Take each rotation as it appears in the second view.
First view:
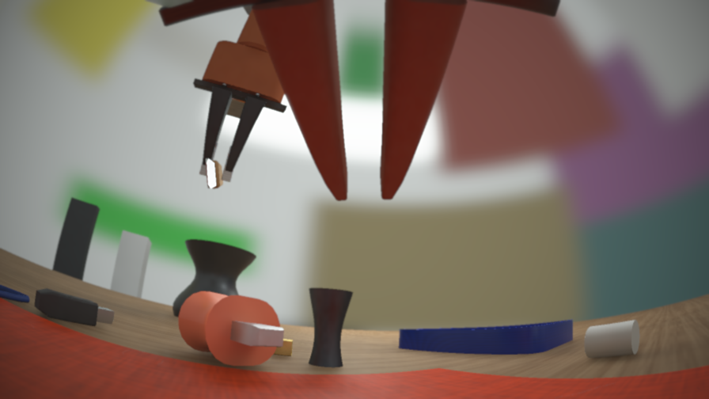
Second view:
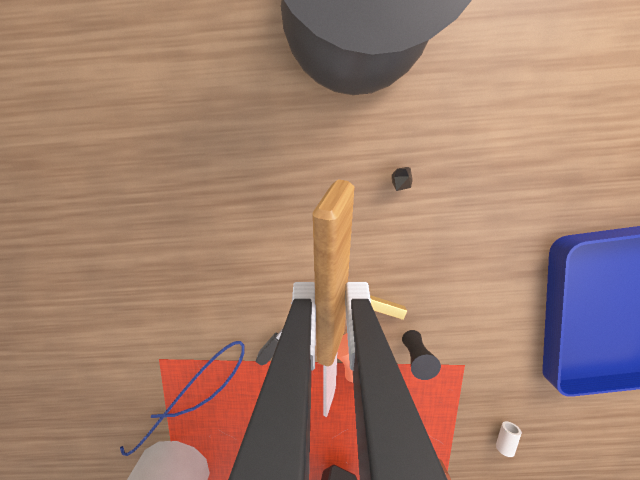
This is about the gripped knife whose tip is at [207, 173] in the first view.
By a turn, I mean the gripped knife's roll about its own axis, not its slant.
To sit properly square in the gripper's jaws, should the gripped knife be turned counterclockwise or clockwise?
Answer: counterclockwise

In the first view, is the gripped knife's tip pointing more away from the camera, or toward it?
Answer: toward
